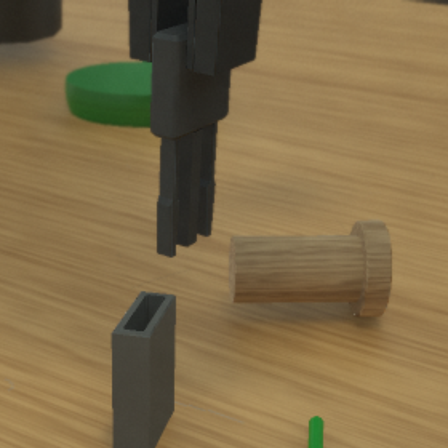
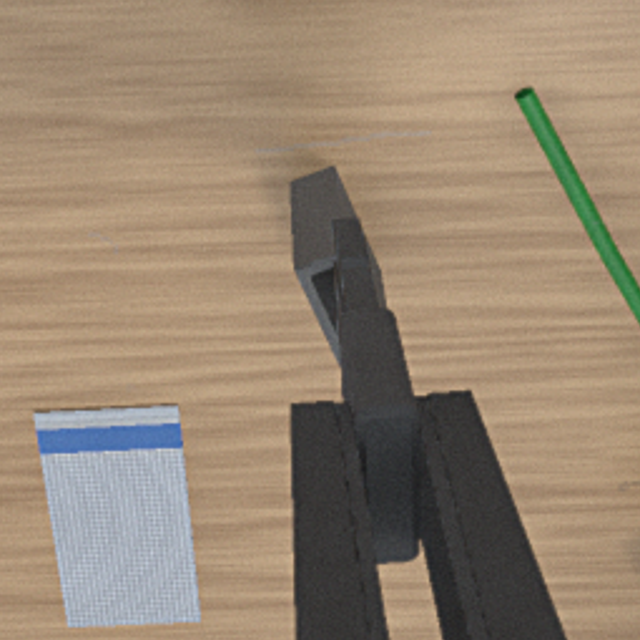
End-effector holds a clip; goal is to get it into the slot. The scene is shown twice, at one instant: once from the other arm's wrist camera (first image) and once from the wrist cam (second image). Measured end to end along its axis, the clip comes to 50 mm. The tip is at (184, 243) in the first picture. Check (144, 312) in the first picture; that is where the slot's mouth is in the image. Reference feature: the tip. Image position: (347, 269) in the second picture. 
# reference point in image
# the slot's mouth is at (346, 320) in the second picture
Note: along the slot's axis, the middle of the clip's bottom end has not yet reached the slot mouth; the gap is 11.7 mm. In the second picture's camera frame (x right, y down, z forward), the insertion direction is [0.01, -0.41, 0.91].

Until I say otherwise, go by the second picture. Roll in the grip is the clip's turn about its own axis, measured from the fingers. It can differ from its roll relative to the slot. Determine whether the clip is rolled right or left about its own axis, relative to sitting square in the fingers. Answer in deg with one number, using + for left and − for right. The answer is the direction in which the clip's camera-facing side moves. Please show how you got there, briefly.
Across its tip, its midline runs from (333, 270) to (361, 268)
Square in the fingers, that would run from (333, 270) to (361, 268)
So it's rolled about 0°
Answer: 0

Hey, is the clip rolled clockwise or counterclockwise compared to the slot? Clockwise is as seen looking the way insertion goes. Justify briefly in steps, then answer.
Across its tip, its midline runs from (333, 270) to (361, 268)
Matched to the slot, that would run from (334, 274) to (360, 264)
So it's rolled about 20° clockwise
Answer: clockwise

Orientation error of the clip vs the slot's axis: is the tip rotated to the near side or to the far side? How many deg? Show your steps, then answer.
If it were straight, the clip would be seen about 30° from end-on
It's seen about 31° from end-on
Its rear end leans 31 - 30 = 1° to the far side, so its tip points to the near side
Answer: 1° to the near side

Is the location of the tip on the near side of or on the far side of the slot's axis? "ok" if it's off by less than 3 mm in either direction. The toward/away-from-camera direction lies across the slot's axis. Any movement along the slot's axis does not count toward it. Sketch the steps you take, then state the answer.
The second picture: tip at (347, 269), slot at (346, 320)
The first picture: tip at (184, 243), slot at (144, 312)
Let g be the gap along the axis, d the offset away from the second picture's camera, and s the offset to the right in the second picture
s ≈ 1.1 mm
In the second picture it looks -7.5 mm out along the axis: 0.53 g + 0.85 d = -7.5
In the first picture it looks 16.2 mm out along the axis: 0.91 g - 0.36 d - 0.22 s = 16.2
Solving: g = 11.7 mm, d = -16.1 mm
Answer: near side

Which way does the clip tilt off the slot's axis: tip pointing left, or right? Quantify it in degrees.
2° left
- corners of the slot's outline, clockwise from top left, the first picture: (146, 294), (166, 296), (143, 331), (122, 329)
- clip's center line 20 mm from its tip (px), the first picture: (188, 162)
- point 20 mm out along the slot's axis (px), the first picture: (145, 230)
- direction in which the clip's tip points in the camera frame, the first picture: [-0.03, 0.86, 0.51]
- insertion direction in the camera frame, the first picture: [-0.01, 0.88, 0.48]
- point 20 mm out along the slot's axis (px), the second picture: (353, 391)
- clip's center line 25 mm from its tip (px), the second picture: (365, 366)
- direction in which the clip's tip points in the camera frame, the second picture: [-0.03, -0.43, 0.90]
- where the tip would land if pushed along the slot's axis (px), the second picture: (342, 232)
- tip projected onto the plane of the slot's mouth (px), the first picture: (183, 289)

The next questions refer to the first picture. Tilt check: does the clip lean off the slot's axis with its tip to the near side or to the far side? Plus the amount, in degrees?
2° to the far side

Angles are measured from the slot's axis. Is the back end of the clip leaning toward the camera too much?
Yes
